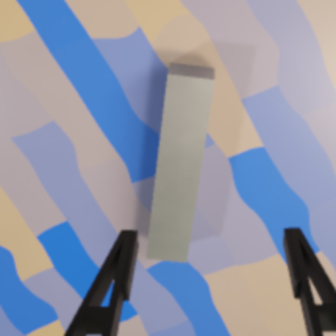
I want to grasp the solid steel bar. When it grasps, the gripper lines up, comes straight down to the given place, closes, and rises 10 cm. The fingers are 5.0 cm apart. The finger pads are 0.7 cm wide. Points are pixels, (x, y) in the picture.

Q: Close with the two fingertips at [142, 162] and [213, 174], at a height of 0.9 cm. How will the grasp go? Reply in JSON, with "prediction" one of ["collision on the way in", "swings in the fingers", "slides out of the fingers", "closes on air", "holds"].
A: {"prediction": "holds"}
